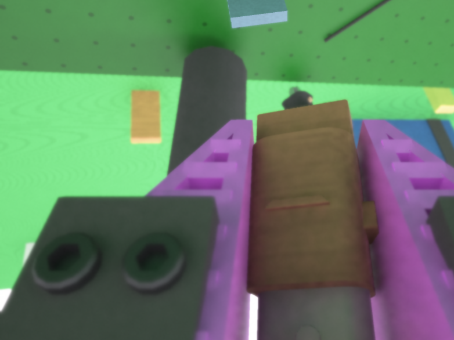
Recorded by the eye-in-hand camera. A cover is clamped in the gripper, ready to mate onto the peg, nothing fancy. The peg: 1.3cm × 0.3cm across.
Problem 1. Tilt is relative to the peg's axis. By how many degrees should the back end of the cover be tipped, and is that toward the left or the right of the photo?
10°, toward the right.

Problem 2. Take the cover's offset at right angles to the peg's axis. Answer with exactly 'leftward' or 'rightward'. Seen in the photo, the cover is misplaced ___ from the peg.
rightward

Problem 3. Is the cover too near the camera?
No

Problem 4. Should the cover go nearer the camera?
Yes

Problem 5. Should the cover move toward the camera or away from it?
toward

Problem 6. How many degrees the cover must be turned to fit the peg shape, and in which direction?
16° clockwise

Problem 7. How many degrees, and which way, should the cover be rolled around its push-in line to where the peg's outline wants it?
16° clockwise.

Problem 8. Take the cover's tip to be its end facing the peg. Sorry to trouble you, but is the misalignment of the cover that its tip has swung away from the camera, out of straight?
Yes

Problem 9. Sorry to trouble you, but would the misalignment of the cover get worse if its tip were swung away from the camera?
Yes

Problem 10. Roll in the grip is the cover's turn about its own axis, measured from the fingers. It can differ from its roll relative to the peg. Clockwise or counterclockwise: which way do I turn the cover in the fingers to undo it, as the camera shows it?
clockwise

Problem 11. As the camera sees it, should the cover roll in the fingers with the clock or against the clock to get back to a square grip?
with the clock
